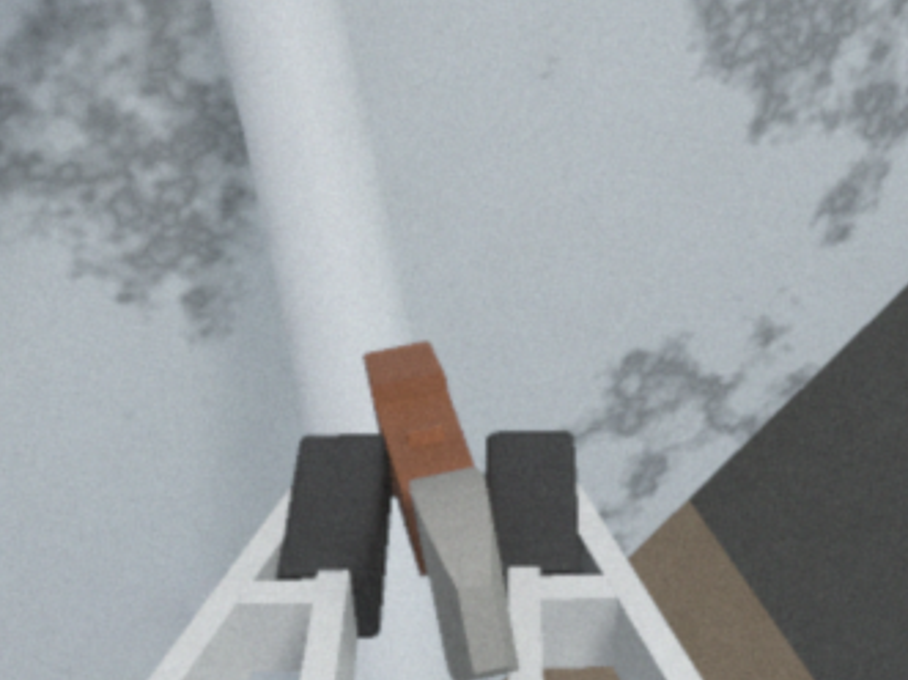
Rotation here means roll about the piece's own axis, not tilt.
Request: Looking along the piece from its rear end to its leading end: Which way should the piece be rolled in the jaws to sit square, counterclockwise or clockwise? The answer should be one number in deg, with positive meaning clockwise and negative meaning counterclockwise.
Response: 9
